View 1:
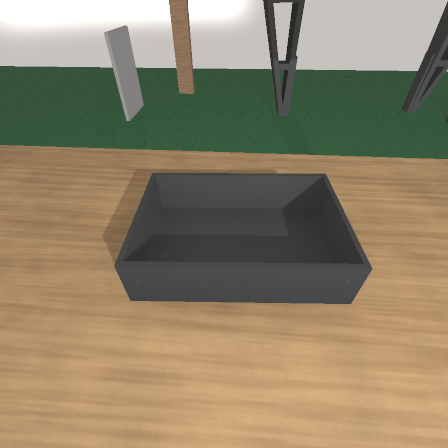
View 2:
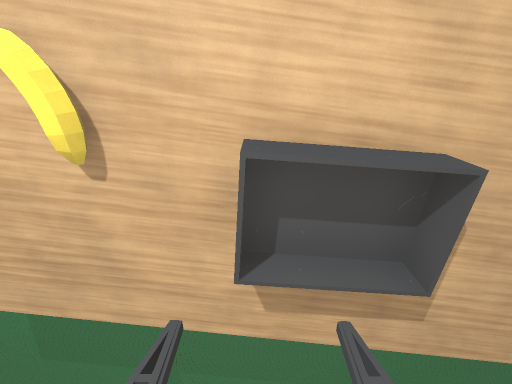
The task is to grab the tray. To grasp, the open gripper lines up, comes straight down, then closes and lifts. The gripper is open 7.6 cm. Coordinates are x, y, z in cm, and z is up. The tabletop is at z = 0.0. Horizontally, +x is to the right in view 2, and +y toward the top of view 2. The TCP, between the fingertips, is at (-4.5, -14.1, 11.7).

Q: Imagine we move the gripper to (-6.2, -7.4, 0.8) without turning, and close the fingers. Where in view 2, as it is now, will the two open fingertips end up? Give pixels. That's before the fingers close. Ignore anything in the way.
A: (191, 143) and (287, 143)

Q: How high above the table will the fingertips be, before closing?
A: 0.8 cm

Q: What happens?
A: A finger hits the tray on the way in.

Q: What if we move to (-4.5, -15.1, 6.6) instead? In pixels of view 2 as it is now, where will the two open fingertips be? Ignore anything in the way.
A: (205, 270) and (313, 270)

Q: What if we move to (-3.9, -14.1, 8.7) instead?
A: (207, 280) and (333, 281)
